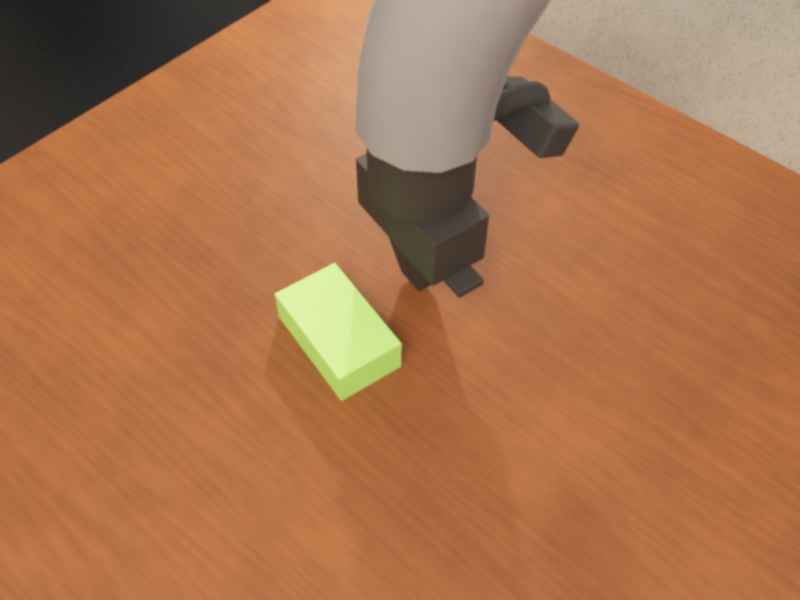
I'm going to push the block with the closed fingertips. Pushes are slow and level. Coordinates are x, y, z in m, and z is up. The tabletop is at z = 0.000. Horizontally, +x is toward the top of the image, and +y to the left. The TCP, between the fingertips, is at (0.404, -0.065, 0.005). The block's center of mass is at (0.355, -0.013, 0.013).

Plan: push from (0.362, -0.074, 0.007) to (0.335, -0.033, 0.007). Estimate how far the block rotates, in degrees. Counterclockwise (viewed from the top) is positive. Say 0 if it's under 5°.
-24
